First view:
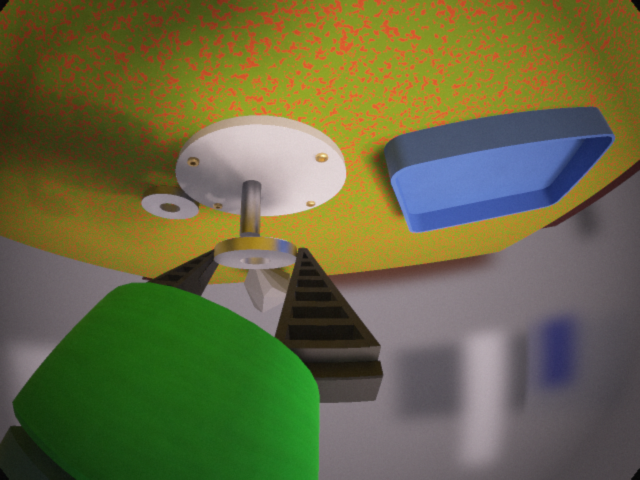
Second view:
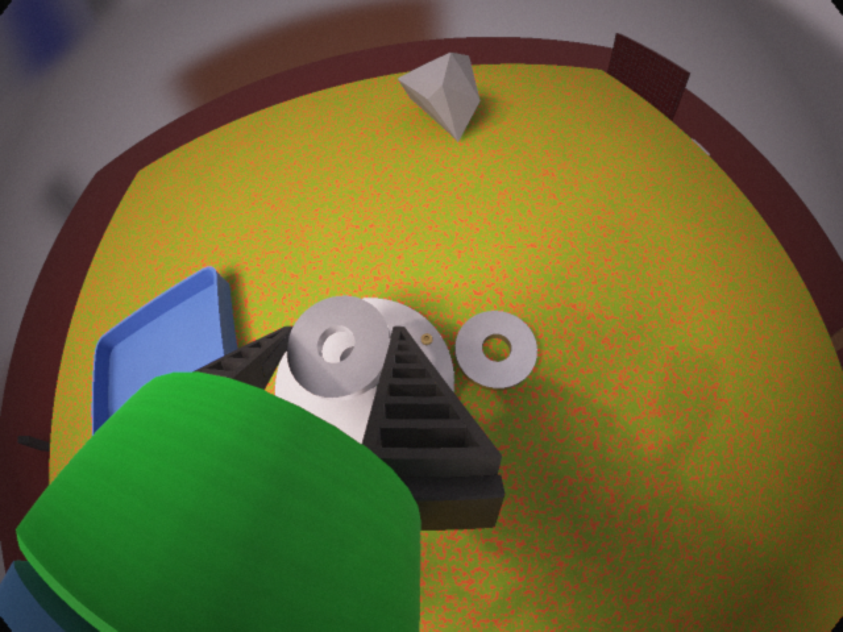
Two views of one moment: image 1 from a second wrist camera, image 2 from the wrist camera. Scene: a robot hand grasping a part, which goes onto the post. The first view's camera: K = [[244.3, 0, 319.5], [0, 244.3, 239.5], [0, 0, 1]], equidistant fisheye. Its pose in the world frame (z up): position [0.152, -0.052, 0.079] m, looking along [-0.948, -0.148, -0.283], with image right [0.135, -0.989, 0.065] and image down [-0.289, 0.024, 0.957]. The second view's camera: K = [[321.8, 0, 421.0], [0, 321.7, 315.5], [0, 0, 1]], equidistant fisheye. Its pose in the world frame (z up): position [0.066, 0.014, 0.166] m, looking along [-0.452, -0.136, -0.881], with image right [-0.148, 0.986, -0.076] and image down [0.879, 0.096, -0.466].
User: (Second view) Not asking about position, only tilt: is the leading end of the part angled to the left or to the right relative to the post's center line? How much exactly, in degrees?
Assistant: 0°
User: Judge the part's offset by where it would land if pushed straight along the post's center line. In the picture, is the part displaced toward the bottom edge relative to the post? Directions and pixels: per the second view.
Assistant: No
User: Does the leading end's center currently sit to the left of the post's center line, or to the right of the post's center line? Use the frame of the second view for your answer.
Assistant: Left
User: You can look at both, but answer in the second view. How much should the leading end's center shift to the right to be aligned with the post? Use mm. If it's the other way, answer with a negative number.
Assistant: 3.1
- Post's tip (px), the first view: x=249, y=235
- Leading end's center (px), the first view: x=255, y=249
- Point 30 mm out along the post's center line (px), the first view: x=249, y=290
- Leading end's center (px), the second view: x=340, y=349
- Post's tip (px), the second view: x=351, y=358
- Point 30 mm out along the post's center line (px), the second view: x=329, y=329
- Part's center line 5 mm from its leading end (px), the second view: x=336, y=344
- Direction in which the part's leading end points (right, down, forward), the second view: [0.08, 0.45, 0.89]
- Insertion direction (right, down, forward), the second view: [0.08, 0.47, 0.88]
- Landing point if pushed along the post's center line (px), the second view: x=345, y=355
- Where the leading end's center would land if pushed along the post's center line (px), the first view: x=255, y=235
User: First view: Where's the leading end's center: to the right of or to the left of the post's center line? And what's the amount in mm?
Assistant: Right, 3.3 mm
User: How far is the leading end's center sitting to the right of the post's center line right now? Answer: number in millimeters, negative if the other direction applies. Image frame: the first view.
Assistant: 3.3
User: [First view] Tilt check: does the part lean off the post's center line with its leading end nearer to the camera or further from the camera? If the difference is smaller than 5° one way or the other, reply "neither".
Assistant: neither
